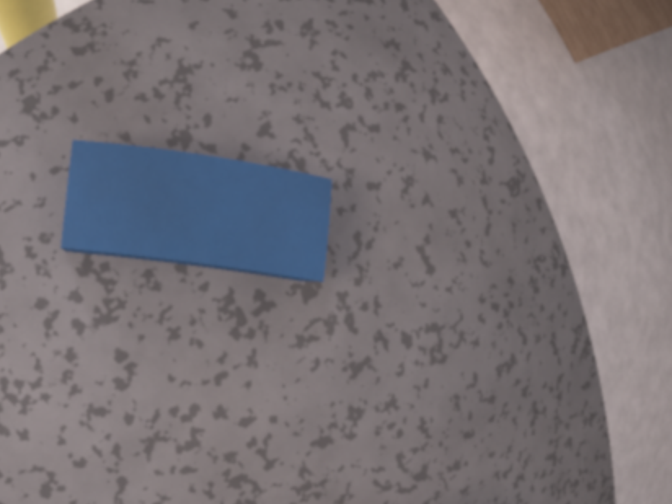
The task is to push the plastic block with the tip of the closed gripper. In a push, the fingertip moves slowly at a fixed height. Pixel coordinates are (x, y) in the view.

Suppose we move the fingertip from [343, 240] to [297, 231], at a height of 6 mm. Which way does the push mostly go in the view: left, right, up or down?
left

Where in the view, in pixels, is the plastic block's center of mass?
[198, 212]

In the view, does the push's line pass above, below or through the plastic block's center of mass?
Through it

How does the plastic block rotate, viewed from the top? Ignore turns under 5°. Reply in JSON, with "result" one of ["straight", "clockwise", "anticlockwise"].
{"result": "straight"}
